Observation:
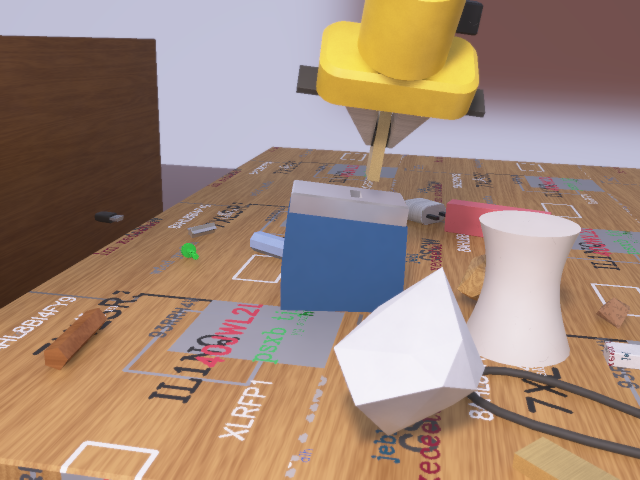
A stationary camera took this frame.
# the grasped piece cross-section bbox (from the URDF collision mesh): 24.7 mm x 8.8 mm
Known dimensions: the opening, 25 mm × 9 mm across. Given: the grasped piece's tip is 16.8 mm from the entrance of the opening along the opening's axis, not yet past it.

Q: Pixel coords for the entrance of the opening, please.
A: (355, 193)
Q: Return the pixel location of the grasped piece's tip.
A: (372, 177)
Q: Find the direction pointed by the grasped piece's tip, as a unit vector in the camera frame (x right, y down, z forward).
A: [-0.16, 0.93, 0.32]
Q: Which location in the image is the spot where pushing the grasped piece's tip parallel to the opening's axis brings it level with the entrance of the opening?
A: (368, 197)
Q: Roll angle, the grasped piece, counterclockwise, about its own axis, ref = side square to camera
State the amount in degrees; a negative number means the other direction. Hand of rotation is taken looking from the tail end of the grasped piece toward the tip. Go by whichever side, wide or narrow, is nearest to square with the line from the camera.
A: +6
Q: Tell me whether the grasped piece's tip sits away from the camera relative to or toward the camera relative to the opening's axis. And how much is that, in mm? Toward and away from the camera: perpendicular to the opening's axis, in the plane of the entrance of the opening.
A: Can't tell exactly from this view: somewhere between 21 mm toward and 5 mm toward. A closer look or another angle would help.
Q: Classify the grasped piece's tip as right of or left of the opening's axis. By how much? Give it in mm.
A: Right, 11 mm
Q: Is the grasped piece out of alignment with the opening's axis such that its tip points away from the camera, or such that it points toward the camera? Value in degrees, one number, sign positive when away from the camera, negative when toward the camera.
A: +2
